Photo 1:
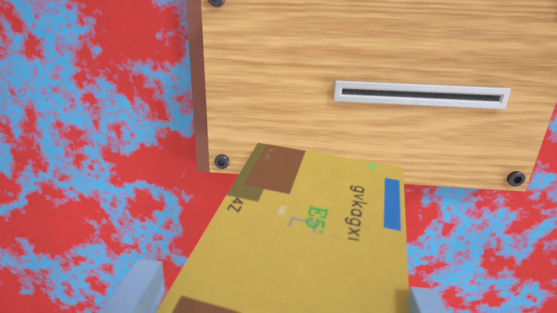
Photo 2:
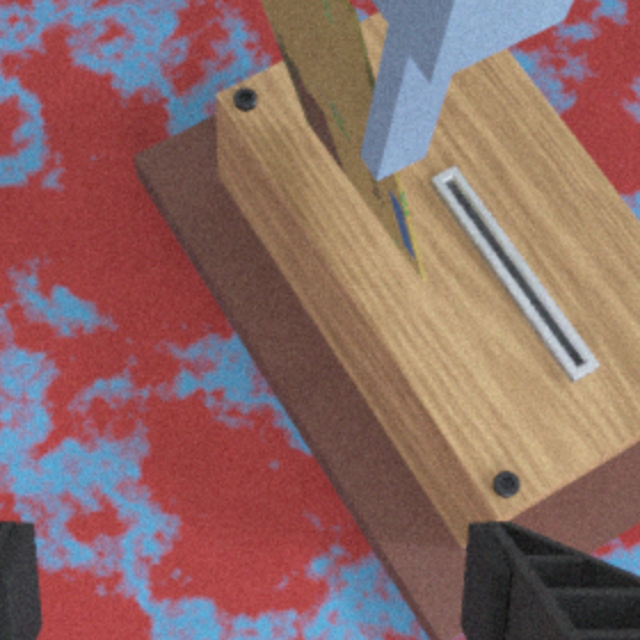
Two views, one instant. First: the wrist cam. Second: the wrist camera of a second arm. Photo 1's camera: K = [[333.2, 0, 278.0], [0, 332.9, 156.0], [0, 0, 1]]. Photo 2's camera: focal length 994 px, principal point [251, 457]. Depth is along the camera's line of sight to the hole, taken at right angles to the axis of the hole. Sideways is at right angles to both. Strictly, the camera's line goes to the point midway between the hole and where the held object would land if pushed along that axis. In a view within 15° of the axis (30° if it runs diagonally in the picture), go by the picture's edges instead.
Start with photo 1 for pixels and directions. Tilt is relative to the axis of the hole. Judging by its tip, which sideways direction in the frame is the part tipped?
Right

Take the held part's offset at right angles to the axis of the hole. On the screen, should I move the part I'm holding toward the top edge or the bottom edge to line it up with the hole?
top

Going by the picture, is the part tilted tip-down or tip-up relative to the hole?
tip-up

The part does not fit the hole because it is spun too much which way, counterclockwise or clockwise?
clockwise

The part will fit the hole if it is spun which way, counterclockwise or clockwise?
counterclockwise

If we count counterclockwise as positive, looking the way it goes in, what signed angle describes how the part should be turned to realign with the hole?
1.7°

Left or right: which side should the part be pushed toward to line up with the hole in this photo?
right
